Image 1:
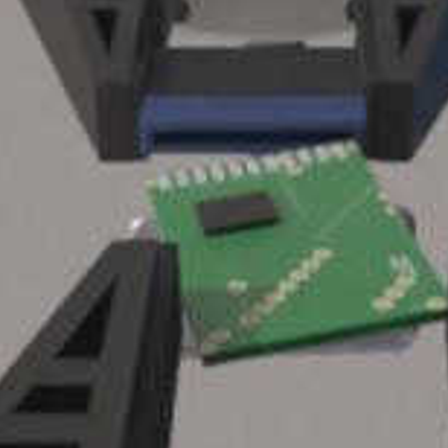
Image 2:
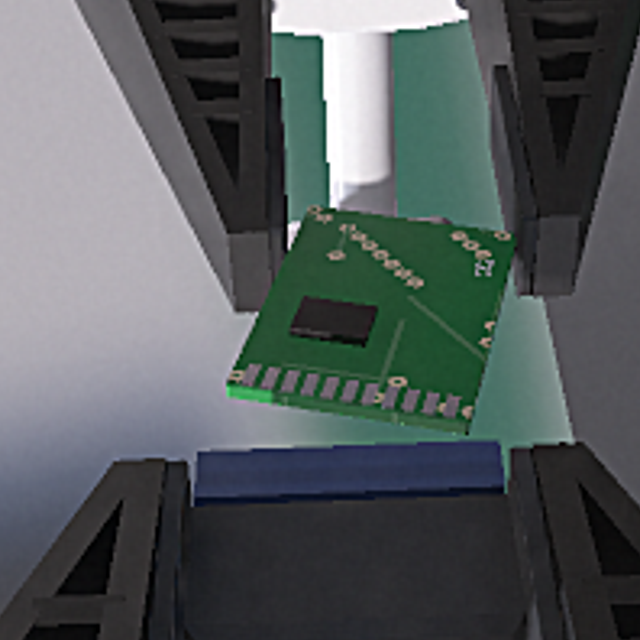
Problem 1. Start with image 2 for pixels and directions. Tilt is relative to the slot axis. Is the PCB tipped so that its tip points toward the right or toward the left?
Its tip points toward the left.
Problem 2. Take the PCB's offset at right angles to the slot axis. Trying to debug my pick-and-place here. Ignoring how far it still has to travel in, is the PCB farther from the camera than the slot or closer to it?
Farther
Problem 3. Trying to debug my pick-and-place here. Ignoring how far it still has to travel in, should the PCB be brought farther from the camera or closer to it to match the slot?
Closer
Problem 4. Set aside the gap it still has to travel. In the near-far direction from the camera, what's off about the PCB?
It's too far from the camera.
